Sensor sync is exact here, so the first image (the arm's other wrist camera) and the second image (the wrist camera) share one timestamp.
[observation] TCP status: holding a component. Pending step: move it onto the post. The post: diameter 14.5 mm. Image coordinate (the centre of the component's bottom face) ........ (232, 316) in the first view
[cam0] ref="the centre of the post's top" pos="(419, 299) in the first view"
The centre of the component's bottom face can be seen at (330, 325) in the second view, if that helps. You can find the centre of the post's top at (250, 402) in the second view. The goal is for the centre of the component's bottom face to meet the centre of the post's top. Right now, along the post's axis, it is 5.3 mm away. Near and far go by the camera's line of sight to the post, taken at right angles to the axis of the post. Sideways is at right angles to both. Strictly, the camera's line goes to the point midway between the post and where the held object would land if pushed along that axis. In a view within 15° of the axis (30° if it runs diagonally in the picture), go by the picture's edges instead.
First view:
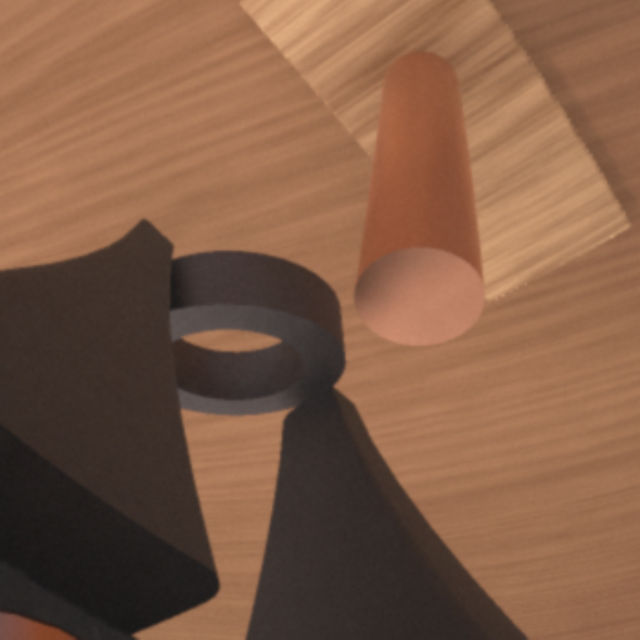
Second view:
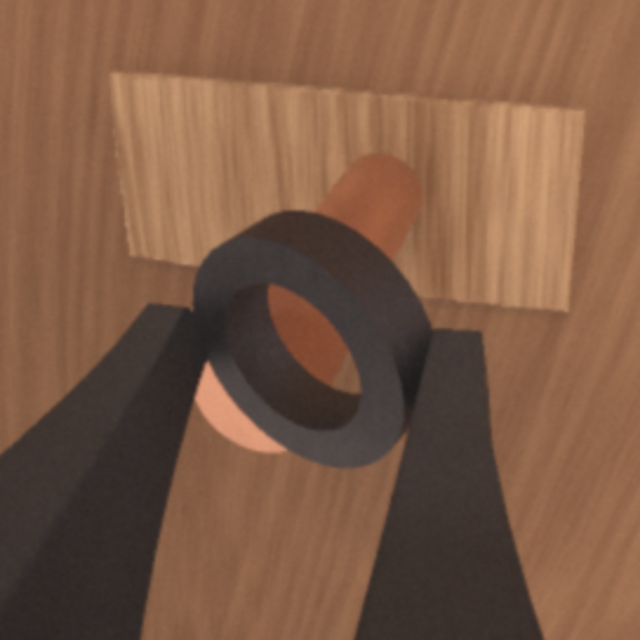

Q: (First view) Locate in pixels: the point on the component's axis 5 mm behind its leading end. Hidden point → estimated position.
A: (231, 356)

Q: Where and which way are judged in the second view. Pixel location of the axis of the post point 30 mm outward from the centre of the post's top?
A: (133, 604)

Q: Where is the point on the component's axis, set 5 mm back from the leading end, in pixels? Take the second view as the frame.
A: (298, 352)

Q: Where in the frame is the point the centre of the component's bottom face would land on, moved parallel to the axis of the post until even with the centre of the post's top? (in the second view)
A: (346, 297)

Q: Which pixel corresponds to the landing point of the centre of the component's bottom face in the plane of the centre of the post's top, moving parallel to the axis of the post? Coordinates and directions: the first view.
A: (244, 285)

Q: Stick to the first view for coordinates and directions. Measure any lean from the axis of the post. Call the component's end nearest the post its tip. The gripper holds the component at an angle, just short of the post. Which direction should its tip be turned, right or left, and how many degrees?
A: Right, 14 degrees

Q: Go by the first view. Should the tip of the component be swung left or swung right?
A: It should be swung right.

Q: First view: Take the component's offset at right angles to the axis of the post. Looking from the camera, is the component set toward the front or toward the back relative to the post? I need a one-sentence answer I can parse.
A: It is set toward the back.

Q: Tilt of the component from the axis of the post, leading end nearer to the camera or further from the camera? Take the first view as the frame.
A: Nearer

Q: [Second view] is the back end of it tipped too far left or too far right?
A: left

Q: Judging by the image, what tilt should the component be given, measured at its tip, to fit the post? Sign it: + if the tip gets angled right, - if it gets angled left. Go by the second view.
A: -15°
